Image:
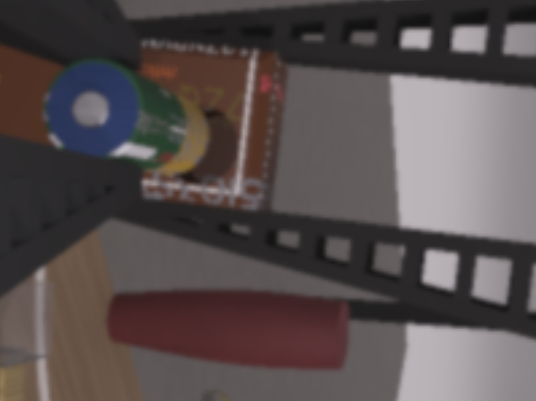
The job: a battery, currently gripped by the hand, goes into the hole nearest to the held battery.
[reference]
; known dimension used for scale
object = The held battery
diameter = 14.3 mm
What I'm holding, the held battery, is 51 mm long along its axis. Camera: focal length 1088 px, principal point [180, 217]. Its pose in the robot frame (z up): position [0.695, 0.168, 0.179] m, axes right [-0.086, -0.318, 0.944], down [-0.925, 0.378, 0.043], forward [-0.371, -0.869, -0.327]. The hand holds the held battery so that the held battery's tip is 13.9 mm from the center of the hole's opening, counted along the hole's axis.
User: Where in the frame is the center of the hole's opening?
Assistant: [199, 145]
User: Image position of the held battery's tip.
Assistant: [170, 135]
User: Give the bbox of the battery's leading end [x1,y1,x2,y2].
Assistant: [132, 95, 209, 174]
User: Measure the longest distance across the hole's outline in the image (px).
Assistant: 79
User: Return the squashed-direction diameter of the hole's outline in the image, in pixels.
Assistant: 77
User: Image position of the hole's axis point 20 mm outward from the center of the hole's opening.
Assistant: [178, 138]
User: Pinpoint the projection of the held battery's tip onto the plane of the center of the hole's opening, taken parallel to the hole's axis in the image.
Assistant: [185, 139]
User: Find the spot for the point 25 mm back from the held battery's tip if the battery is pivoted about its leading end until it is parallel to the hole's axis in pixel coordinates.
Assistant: [136, 124]
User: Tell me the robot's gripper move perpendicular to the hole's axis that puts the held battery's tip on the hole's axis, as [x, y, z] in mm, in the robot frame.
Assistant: [-1.0, 0.0, 2.7]
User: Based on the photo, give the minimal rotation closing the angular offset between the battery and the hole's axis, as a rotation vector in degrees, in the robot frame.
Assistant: [0, 0, 0]
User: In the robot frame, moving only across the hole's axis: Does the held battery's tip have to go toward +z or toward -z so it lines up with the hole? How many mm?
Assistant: 2.7 mm +z
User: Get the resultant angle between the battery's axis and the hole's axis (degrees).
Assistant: 0
